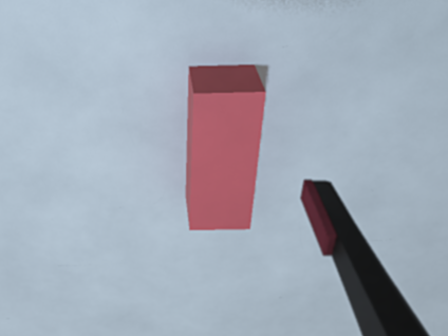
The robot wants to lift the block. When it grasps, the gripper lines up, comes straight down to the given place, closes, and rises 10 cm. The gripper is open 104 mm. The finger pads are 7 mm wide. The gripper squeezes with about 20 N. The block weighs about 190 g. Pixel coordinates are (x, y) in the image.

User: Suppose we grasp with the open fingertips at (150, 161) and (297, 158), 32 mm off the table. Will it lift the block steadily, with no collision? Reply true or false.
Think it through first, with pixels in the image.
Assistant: Way in: clear.
The fingers overlap it by 6 mm from their tips.
Width at the pads: 45 mm
Once gripped, the pads press on it head-on.
Weight: about 190 g
Center of mass: (220, 150), 2 mm horizontally from the middle of where it's gripped
The pads can hold that.
Answer: true
